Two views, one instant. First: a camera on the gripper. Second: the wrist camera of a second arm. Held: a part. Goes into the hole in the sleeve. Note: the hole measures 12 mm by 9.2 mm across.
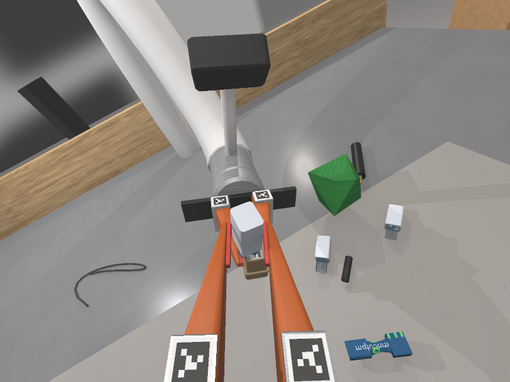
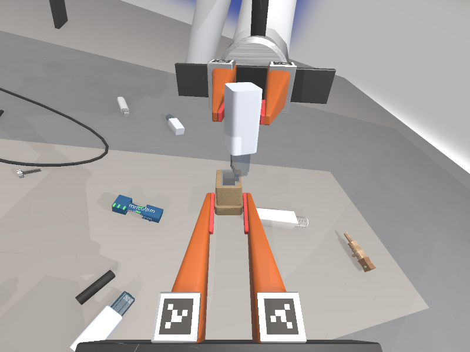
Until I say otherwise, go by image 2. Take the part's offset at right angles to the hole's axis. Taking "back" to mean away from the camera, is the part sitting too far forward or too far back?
too far back

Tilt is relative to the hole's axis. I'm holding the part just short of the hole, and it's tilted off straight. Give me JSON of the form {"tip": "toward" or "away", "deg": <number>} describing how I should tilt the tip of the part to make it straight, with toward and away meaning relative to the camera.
{"tip": "away", "deg": 8}

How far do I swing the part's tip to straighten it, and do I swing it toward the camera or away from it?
8°, away from the camera

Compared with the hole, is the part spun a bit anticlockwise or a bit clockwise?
anticlockwise

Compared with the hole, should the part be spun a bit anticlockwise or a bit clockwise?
clockwise

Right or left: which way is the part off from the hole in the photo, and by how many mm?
Right, 5.6 mm
